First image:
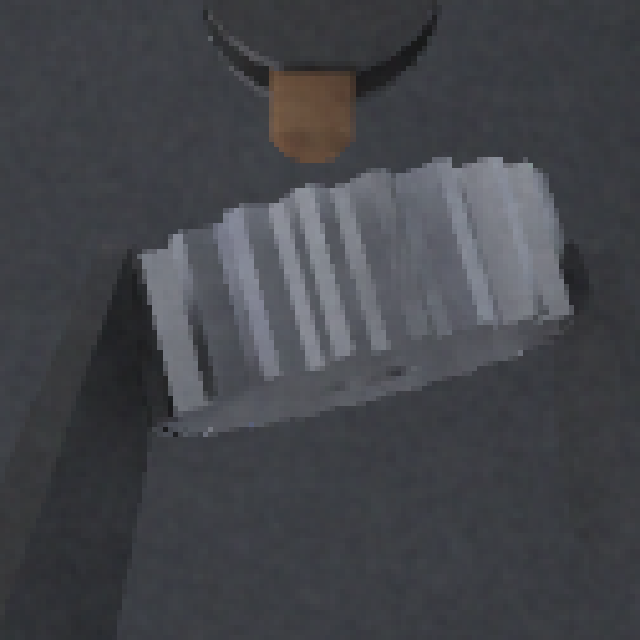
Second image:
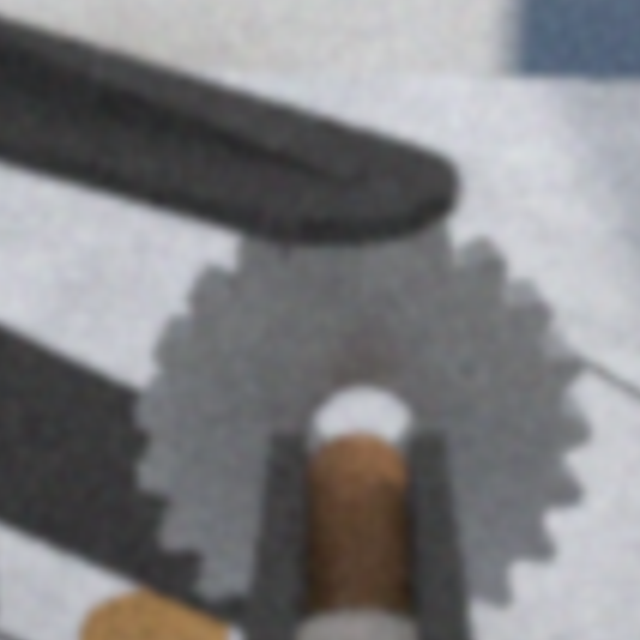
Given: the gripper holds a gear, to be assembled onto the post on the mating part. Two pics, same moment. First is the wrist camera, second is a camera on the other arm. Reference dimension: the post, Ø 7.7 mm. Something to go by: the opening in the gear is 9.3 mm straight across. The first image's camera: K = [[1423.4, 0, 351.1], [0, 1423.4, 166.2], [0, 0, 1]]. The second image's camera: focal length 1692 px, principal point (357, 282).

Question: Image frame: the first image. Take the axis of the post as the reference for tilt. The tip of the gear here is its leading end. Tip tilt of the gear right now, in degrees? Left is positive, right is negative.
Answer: +14.1°
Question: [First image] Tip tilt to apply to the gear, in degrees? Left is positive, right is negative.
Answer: -14.1°
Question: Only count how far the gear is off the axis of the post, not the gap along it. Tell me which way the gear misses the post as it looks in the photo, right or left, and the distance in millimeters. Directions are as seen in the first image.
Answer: Right, 2 millimeters
